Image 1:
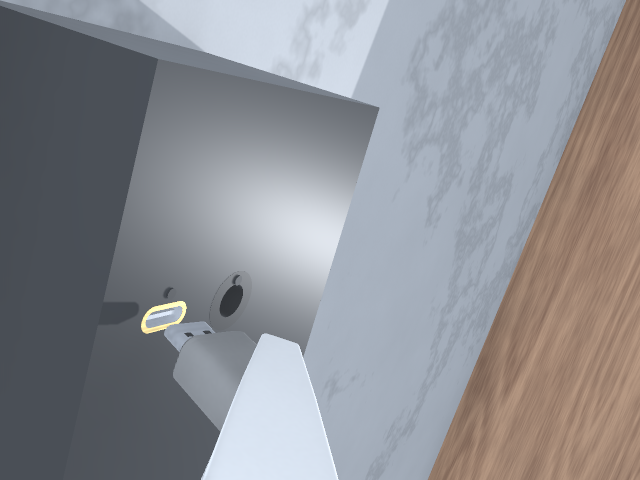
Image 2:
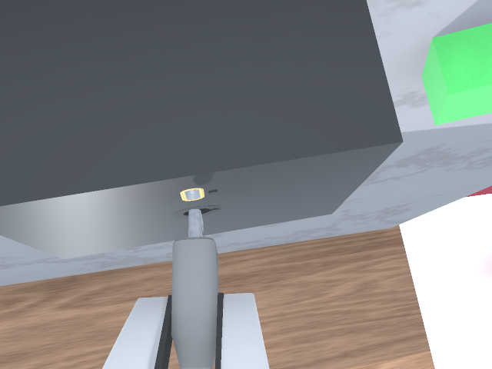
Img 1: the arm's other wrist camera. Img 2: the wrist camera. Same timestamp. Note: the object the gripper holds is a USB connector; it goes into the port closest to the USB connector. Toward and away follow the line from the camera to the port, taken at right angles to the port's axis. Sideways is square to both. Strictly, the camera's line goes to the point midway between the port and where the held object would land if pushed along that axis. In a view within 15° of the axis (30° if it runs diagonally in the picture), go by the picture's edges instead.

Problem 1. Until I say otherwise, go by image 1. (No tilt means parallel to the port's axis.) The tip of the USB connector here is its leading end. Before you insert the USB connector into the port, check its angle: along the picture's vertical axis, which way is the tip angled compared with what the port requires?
Up

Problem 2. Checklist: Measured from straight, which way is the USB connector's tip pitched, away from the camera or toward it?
The tip is pitched 8° away from the camera.

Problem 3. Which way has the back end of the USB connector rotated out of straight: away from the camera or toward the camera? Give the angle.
Toward the camera, 8°

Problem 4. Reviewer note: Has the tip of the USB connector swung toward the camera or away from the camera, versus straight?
The tip has swung 8° away from the camera.
